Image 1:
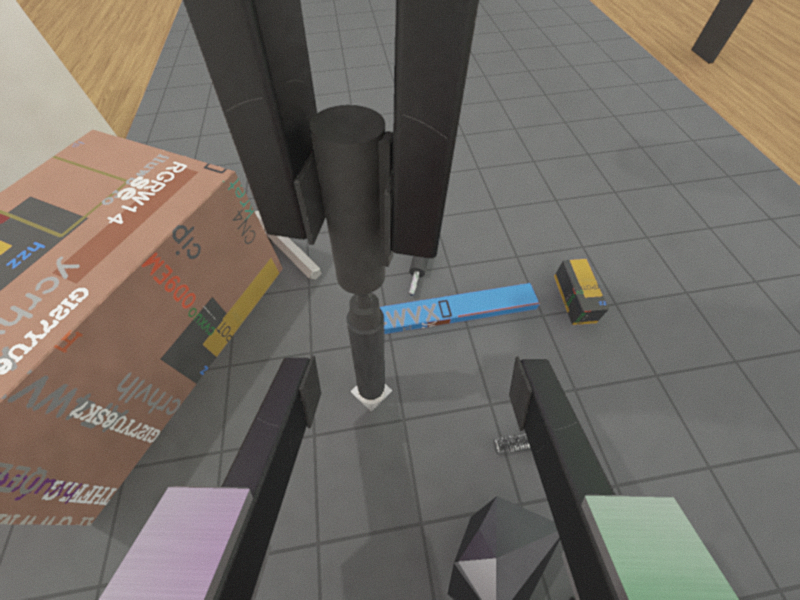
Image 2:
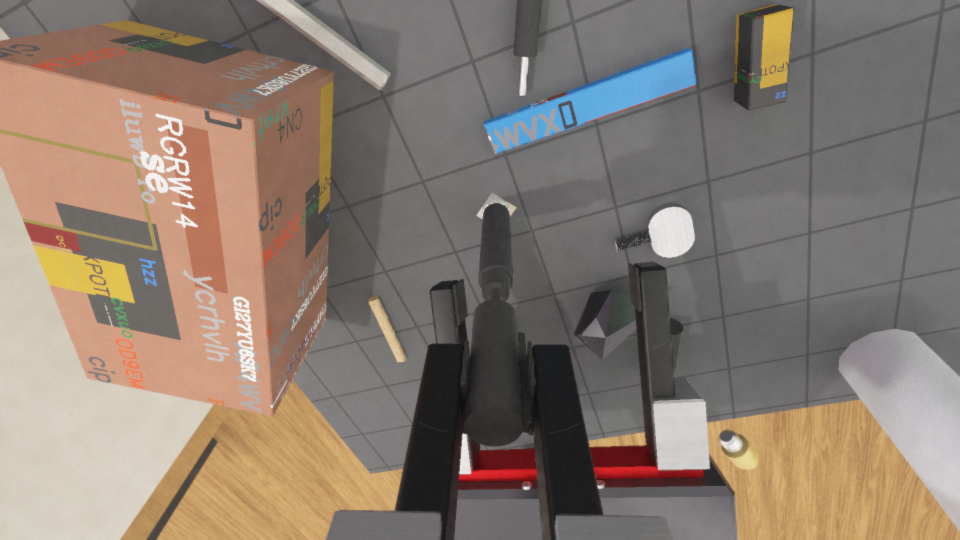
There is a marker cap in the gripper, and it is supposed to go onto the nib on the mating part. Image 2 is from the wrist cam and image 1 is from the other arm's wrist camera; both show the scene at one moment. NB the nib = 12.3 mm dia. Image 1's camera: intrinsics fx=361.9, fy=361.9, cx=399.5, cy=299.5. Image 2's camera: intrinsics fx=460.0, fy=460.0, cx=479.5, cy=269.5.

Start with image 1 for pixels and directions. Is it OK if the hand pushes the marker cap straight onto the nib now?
Yes. It's lined up and straight, so slide it straight on.
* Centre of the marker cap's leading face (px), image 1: [361, 275]
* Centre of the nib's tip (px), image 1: [363, 292]
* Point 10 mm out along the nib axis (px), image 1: [361, 274]
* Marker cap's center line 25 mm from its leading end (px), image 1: [356, 218]
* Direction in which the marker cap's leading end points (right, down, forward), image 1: [-0.03, 0.58, 0.81]
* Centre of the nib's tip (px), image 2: [495, 302]
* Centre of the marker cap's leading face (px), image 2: [494, 316]
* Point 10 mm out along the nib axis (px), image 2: [495, 317]
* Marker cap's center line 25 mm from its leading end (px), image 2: [494, 361]
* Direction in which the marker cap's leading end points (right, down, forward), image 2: [0.03, -0.51, 0.86]
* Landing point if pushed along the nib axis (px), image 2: [495, 302]
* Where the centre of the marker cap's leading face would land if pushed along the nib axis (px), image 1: [362, 292]
